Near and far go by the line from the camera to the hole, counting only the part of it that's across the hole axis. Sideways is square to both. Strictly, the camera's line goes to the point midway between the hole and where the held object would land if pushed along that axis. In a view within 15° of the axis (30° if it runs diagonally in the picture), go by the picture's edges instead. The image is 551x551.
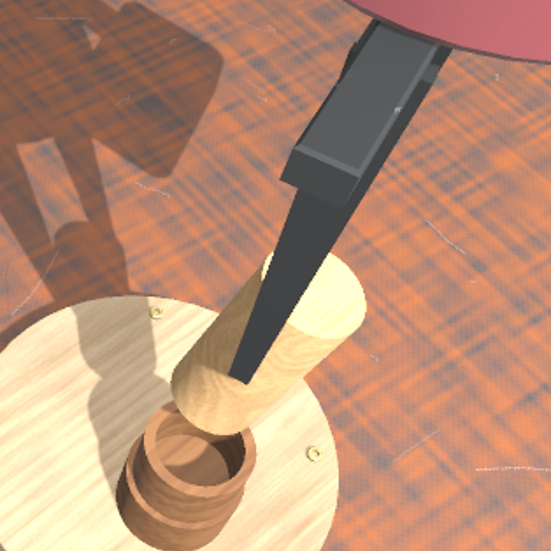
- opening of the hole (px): x=200, y=445
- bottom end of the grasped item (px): x=214, y=393
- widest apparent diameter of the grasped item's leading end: 94 px
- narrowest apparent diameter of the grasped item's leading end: 73 px
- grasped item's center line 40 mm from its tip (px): x=292, y=312
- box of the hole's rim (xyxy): [155, 406, 245, 486]
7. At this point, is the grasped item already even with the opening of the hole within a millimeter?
no
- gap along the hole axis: 18.3 mm
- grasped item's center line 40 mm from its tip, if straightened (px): x=258, y=304
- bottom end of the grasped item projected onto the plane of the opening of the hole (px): x=197, y=425
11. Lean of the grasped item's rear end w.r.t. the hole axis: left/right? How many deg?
right, 11°
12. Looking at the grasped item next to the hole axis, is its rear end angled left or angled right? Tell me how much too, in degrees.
right, 11°
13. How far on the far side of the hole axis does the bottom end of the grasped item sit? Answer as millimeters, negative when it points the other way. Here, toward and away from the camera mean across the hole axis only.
5.6
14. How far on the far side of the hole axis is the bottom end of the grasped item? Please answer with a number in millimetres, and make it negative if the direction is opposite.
5.6
